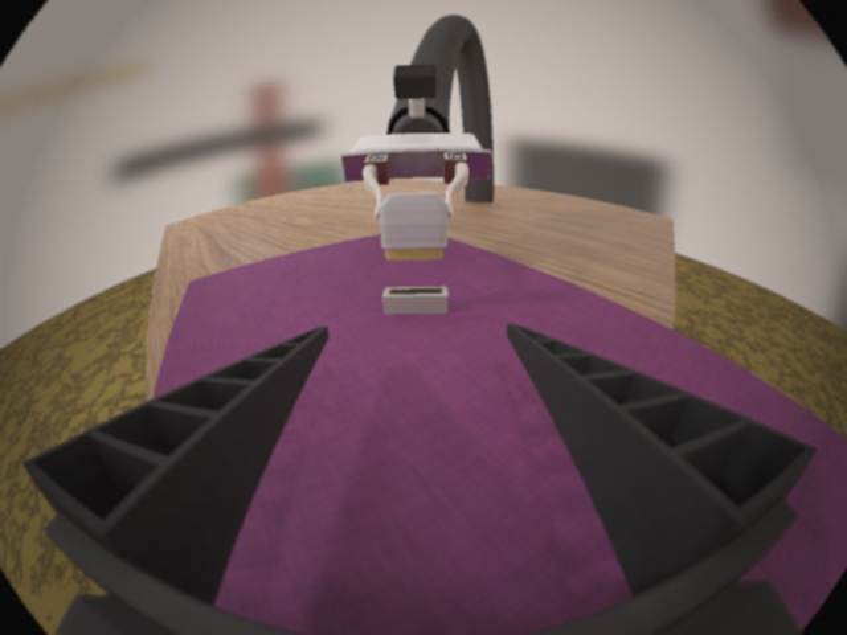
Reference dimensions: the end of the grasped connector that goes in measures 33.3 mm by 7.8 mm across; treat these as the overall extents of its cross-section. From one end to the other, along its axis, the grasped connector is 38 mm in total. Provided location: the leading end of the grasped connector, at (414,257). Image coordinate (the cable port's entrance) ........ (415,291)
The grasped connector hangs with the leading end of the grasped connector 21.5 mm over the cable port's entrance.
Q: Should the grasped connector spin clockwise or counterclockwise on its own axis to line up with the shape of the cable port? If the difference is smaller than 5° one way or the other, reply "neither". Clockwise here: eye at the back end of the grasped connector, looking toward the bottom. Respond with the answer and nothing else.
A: neither

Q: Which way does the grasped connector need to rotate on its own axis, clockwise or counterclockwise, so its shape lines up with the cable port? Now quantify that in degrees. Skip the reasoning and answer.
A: 0°

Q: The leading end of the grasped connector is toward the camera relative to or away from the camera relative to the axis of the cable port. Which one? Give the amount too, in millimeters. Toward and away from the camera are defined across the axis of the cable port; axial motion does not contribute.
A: 0 mm

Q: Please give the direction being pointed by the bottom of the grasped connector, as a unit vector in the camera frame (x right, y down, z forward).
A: [0.02, 0.87, 0.48]

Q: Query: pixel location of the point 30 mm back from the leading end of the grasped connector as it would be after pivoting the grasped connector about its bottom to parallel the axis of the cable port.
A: (413,207)

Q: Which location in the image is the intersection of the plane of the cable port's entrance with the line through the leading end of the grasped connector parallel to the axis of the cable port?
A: (415,291)
